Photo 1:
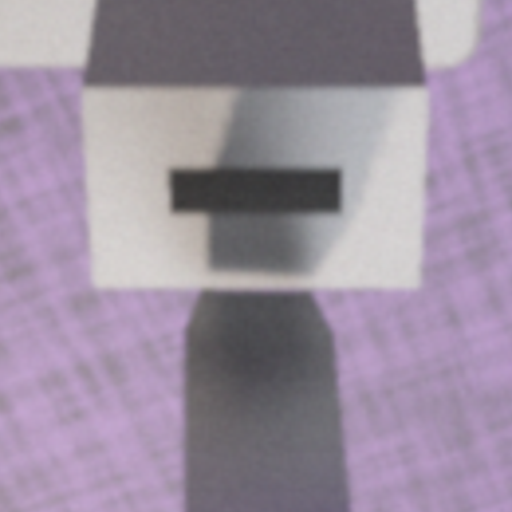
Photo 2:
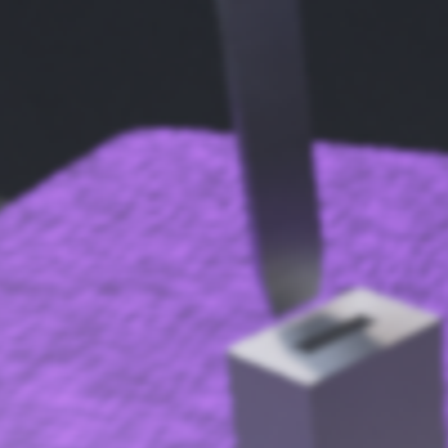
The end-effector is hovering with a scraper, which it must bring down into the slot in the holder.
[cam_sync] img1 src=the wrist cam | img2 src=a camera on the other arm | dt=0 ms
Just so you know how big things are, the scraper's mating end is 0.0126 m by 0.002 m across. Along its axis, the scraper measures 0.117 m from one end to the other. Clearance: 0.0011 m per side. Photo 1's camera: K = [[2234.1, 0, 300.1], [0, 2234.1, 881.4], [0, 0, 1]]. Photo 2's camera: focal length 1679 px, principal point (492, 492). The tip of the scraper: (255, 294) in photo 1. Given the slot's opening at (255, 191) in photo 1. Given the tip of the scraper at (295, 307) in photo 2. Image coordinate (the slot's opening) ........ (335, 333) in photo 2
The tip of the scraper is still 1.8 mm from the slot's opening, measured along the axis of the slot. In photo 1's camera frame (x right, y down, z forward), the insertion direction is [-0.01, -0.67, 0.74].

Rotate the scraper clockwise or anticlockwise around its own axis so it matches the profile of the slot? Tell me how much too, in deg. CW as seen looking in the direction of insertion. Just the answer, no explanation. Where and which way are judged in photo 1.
Anticlockwise, 1°

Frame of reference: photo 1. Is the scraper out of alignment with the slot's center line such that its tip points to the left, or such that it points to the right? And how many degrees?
Left, 2°

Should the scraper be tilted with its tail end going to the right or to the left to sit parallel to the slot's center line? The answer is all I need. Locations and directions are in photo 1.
Left

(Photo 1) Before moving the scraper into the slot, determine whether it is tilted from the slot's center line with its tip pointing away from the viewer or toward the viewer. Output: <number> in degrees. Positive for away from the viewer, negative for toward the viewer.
-1

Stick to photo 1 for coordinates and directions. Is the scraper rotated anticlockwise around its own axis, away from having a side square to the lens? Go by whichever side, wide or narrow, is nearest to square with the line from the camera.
No

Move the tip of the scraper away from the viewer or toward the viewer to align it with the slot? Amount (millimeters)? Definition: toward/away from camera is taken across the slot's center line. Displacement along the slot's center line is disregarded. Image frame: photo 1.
Toward, 8.6 mm

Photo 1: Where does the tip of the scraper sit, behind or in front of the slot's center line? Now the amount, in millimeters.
Behind, 8.6 mm
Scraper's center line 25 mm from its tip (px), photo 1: (263, 452)
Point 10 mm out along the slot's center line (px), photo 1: (255, 246)
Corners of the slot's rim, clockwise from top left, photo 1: (167, 167), (343, 167), (342, 214), (169, 214)
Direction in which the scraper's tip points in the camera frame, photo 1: [-0.04, -0.69, 0.73]
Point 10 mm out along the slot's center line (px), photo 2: (330, 271)
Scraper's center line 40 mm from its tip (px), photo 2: (263, 48)
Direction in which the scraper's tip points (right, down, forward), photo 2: [0.05, 0.85, 0.52]
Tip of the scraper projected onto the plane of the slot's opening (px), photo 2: (296, 318)
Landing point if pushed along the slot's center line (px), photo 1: (255, 284)

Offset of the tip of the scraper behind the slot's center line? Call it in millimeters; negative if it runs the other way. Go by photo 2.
6.4

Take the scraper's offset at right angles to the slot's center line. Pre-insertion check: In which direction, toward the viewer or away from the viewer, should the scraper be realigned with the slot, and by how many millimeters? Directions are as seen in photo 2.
Toward the viewer, 6.4 mm

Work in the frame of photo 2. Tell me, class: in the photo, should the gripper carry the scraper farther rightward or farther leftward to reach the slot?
It should carry it farther rightward.
